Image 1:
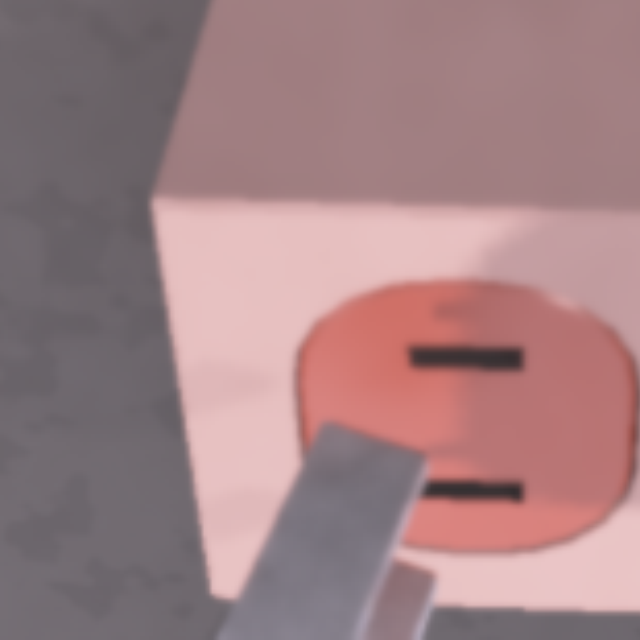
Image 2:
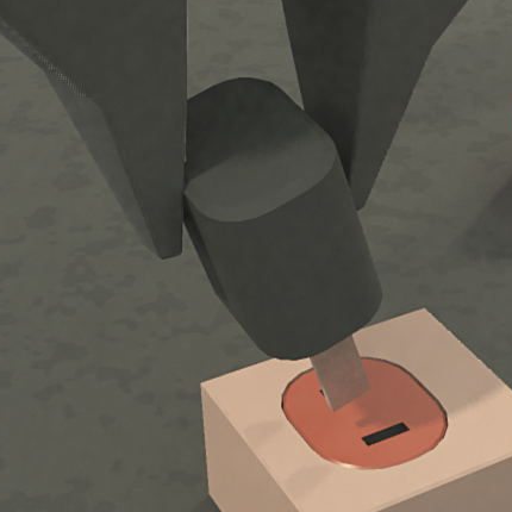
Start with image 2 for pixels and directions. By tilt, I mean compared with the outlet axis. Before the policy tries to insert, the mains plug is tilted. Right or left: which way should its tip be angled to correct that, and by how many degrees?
Left, 13.1 degrees
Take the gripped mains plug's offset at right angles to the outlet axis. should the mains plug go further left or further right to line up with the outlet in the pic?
further right
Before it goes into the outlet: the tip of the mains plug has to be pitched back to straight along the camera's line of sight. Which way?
Toward the lens
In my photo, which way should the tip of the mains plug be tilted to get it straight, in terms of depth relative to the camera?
Toward the camera
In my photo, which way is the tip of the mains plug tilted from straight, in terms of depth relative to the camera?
Away from the camera
